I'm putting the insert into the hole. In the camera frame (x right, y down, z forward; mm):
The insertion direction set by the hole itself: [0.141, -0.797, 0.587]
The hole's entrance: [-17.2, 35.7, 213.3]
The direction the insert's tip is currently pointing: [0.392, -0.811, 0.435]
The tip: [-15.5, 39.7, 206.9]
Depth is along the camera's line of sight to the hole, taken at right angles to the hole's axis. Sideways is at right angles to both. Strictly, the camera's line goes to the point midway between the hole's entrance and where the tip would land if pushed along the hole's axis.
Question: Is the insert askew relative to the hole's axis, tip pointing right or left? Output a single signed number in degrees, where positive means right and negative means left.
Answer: 14

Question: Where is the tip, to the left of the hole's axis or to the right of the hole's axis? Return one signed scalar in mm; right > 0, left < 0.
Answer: 2.2

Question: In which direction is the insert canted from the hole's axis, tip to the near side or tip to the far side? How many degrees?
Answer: 10° to the near side

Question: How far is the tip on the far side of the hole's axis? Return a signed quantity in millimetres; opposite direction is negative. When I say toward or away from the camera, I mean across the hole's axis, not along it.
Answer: -3.1
